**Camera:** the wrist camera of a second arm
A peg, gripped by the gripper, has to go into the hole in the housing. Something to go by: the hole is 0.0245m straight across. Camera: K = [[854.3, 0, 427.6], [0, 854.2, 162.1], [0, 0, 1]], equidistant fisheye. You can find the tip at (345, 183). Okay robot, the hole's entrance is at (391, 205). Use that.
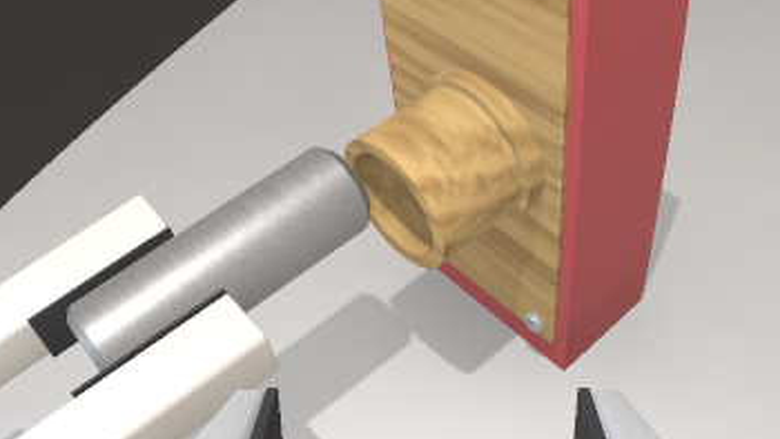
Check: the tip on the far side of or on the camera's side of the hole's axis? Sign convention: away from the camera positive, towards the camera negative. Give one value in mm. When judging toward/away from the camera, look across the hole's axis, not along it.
+7.2
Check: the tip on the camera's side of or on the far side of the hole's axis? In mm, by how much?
7.2 mm to the far side
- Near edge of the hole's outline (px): (413, 193)
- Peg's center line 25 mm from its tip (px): (246, 250)
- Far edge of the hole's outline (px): (373, 216)
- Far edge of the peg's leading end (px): (335, 191)
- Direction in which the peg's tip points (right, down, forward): [0.74, -0.51, 0.43]
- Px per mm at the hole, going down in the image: 5.1
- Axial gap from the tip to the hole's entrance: 2.7 mm
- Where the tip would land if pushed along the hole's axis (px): (356, 176)
